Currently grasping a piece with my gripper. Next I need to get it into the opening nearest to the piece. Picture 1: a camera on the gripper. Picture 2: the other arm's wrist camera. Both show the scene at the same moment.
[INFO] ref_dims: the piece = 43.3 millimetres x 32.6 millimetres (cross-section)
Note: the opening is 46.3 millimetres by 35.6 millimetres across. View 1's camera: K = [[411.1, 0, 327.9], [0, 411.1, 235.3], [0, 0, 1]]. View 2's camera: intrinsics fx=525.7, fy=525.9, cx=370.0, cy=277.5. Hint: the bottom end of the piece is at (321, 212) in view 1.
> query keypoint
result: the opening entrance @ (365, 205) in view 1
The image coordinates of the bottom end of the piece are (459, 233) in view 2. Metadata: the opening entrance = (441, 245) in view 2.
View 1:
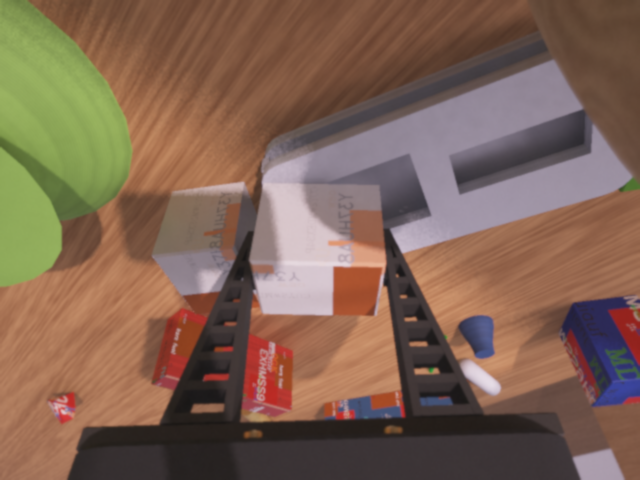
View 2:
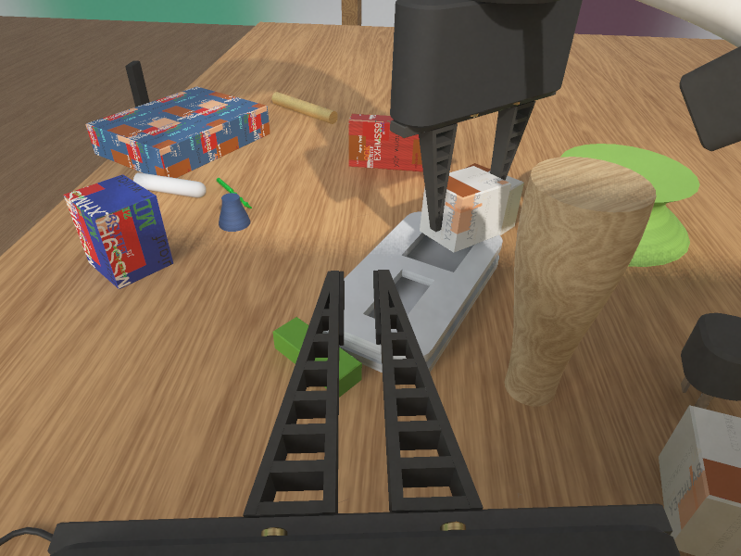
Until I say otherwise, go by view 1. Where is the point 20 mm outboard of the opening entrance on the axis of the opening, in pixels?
(370, 242)
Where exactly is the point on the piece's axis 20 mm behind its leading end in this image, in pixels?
(320, 251)
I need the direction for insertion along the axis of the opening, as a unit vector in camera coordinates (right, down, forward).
[-0.03, -0.74, 0.67]
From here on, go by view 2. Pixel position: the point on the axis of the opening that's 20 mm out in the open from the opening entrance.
(445, 219)
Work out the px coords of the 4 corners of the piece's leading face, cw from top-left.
(421, 232), (465, 216), (498, 235), (453, 252)
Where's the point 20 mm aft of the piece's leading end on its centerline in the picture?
(464, 206)
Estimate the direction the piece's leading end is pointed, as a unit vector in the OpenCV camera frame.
[-0.05, 0.82, 0.56]
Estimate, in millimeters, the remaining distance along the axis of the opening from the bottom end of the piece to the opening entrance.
2 mm
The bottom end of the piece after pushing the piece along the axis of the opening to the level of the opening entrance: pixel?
(459, 235)
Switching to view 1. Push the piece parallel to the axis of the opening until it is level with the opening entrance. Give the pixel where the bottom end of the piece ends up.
(321, 209)
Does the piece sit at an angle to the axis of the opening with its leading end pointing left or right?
Right
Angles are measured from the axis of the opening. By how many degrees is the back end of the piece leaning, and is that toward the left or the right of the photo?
3°, toward the left.
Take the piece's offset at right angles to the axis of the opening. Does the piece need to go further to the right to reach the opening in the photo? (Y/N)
Y
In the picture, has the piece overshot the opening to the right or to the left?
It has overshot to the left.
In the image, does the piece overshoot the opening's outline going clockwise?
Yes.
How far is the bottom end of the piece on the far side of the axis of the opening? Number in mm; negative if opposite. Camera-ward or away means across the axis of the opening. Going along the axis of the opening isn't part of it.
0
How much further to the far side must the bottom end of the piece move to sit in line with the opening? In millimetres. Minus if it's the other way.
0
